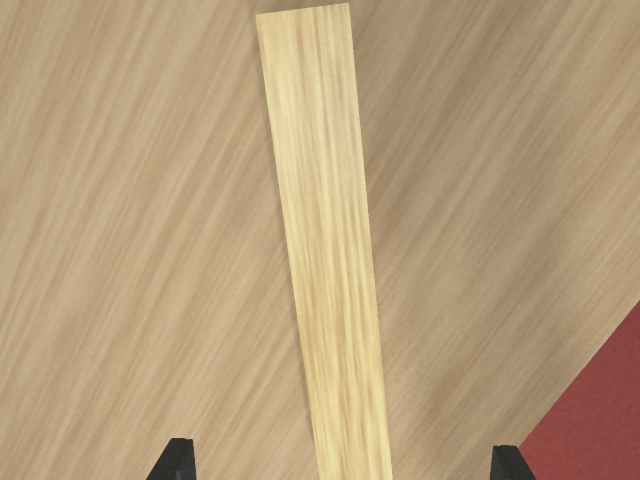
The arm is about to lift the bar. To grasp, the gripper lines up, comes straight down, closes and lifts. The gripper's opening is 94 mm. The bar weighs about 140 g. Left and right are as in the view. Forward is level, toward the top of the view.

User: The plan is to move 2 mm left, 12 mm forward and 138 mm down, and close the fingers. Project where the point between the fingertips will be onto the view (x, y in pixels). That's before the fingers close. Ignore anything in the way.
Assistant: (339, 275)

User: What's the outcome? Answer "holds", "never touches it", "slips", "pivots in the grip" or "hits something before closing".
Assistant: holds

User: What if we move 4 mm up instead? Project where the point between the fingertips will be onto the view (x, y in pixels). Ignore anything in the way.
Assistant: (341, 475)

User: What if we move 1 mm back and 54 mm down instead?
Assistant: (341, 378)

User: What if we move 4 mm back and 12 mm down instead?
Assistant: (341, 453)

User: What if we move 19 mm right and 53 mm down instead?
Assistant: (388, 377)
